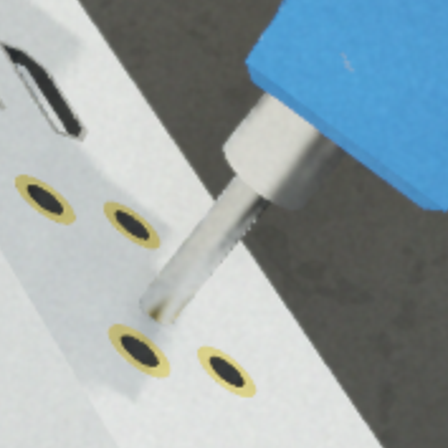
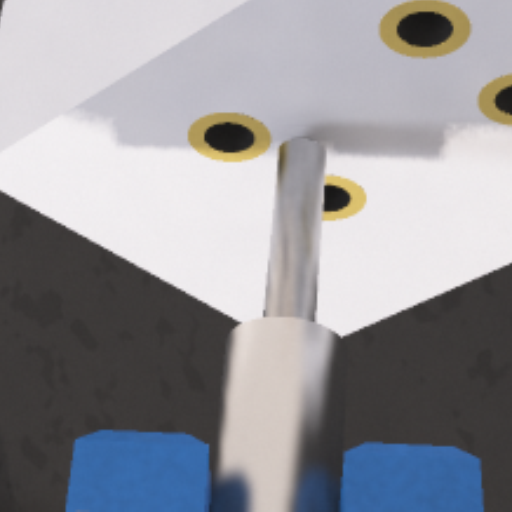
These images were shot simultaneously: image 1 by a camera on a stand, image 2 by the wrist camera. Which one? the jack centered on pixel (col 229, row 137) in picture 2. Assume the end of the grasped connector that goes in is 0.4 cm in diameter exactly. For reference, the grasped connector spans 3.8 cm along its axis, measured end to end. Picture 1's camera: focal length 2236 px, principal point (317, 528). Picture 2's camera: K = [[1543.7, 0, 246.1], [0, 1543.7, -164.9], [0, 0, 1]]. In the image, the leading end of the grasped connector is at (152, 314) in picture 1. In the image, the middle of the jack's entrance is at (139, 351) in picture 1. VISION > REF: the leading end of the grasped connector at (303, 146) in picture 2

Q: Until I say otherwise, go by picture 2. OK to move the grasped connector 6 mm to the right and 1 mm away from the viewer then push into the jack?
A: No. That move goes the wrong way. Swing the grasped connector's back end 3° to the right, pivoting on its tip. Move the grasped connector 6 mm to the left and 1 mm away from the viewer. Then push it straight in.
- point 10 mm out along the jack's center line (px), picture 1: (202, 272)
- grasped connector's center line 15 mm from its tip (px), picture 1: (245, 198)
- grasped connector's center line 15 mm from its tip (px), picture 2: (290, 311)
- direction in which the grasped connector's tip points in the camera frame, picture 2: [0.09, -0.69, 0.72]
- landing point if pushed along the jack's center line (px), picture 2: (303, 135)
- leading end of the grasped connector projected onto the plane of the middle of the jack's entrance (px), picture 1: (146, 322)
